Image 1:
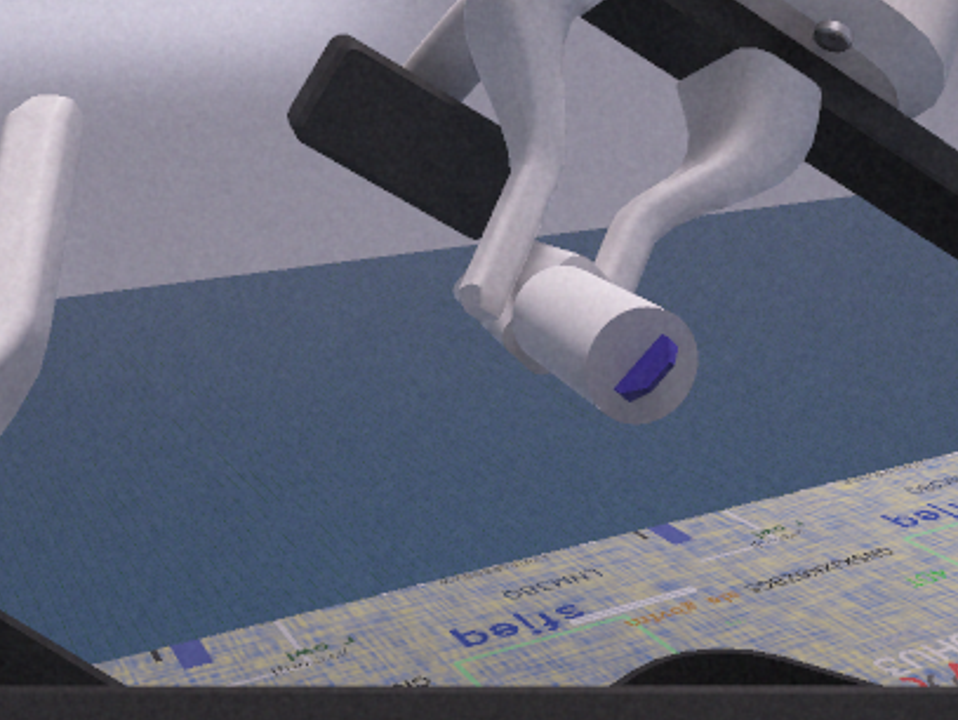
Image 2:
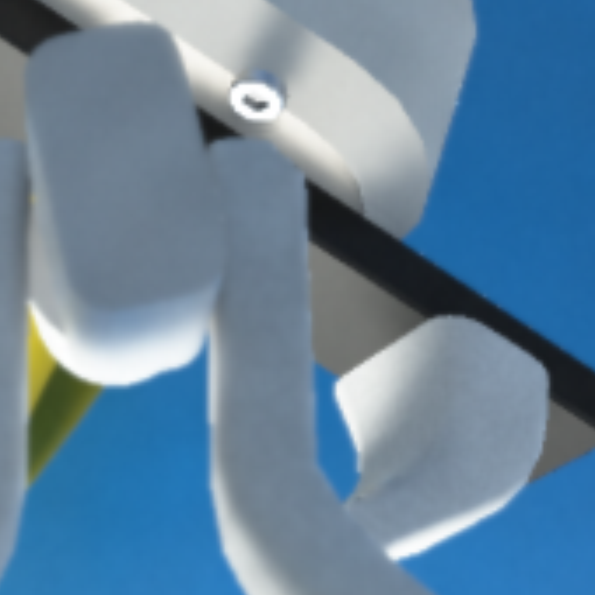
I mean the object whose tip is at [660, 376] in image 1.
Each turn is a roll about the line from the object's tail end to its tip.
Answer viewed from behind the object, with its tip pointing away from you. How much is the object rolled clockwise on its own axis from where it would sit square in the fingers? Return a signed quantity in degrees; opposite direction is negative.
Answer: -13
